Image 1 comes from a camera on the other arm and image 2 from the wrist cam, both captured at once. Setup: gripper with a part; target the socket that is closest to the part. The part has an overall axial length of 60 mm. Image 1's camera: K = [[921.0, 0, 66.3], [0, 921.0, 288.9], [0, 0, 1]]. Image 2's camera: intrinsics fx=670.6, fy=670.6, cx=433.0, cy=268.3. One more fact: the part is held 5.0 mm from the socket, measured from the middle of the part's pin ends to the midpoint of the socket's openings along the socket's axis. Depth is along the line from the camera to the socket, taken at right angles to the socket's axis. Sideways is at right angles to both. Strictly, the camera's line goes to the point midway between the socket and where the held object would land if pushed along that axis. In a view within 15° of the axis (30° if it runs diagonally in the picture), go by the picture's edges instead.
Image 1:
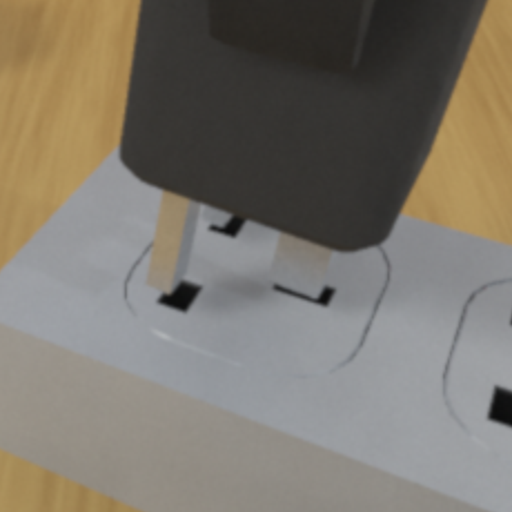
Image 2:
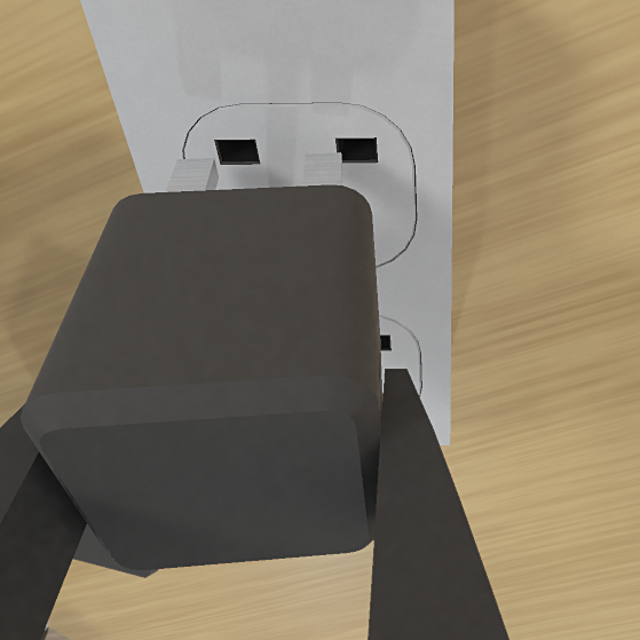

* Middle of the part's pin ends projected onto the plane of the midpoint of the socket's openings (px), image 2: (275, 192)
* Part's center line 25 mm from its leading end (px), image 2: (256, 300)
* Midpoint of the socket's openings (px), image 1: (259, 274)
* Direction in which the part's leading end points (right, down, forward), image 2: [-0.09, -0.66, 0.75]
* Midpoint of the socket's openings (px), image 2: (304, 195)
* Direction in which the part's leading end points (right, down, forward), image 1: [-0.09, 0.79, 0.61]
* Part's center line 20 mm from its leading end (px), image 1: (278, 156)
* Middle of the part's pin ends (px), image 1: (249, 268)
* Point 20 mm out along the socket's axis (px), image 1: (279, 171)
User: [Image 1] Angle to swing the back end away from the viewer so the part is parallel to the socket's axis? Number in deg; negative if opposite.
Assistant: -3.9
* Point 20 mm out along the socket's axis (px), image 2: (287, 258)
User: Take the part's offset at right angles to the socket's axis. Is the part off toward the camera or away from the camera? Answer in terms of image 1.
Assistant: toward the camera
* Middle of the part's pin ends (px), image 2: (270, 207)
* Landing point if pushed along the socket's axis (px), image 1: (244, 292)
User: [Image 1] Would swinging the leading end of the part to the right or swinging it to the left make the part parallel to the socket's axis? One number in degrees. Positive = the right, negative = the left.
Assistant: +3.4
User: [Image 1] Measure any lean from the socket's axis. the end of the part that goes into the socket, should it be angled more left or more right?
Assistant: right
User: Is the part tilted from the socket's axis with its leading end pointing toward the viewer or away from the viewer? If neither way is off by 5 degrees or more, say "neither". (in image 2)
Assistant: neither
